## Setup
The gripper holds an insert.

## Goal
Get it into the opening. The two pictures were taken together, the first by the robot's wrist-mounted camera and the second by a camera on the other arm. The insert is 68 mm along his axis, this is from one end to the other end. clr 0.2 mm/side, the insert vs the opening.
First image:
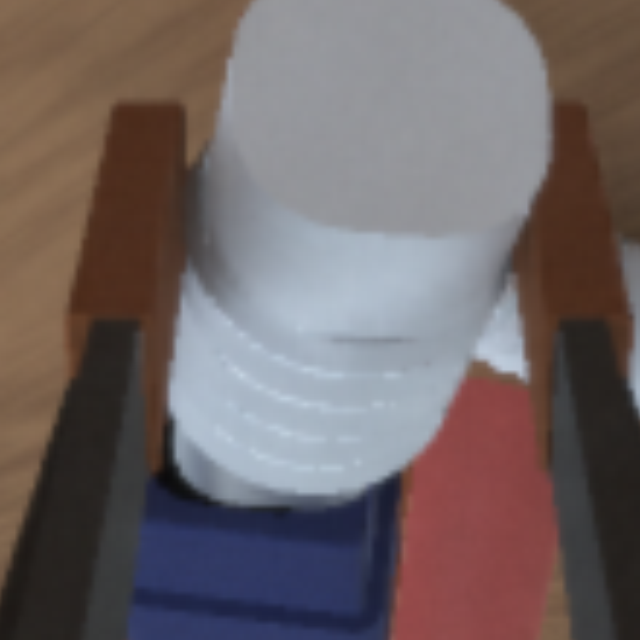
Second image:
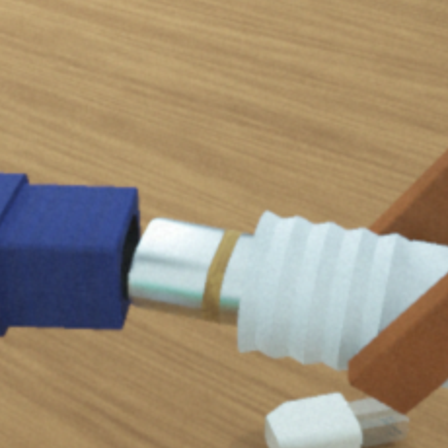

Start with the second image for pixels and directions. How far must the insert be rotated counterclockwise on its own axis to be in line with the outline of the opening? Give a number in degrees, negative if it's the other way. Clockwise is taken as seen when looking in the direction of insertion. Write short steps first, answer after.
Across its tip, its midline runs from [144, 235] to [145, 285]
Matched to the opening, that would run from [145, 233] to [144, 288]
So it's rolled about 8° counterclockwise
Answer: -8

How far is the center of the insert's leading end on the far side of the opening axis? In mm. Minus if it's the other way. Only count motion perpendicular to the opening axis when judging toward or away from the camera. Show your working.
The second image: tip at [144, 261], opening at [130, 256]
The first image: tip at [275, 448], opening at [245, 445]
Let g be the gap along the axis, d the offset away from the second image's camera, and s the offset downward in the second image
s ≈ 0.8 mm
In the second image it looks 2.8 mm out along the axis: 0.99 g + 0.17 d = 2.8
In the first image it looks 2.9 mm across the axis (right is positive): -0.68 d + 0.74 s = 2.9
Solving: g = 3.4 mm, d = -3.4 mm
Answer: -3.4

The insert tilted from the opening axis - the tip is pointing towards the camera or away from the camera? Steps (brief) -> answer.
If it were straight, the insert would be seen about 81° from end-on
It's seen about 75° from end-on
Its tail end leans 81 - 75 = 6° towards the camera, so its tip points away from the camera
Answer: Away

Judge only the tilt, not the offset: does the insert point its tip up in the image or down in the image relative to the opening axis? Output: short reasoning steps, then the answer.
Tip at [144, 261]
50 mm back along its center line: [396, 308]
If it were straight, that would be at [399, 270]
The difference has a component of 37.5 px down in the image
At about 5.17 px/mm, that's 37.5 / 5.17 = 7.3 mm
Its tail end leans asin(7.3 / 50) = 8° that way, so its tip points up in the image
Answer: Up
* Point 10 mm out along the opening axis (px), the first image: [240, 410]
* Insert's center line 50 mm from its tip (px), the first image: [354, 208]
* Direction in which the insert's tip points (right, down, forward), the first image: [-0.16, 0.54, 0.83]
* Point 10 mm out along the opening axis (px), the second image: [180, 258]
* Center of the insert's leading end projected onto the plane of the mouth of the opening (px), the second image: [127, 260]
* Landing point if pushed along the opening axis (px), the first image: [276, 459]

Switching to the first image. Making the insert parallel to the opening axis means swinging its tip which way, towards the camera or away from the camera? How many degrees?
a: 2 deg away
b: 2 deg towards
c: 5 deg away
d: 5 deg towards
a

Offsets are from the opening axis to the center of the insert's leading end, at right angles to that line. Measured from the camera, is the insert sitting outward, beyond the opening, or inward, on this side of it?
Inward

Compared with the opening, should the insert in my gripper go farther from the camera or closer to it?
It should go farther from the camera.
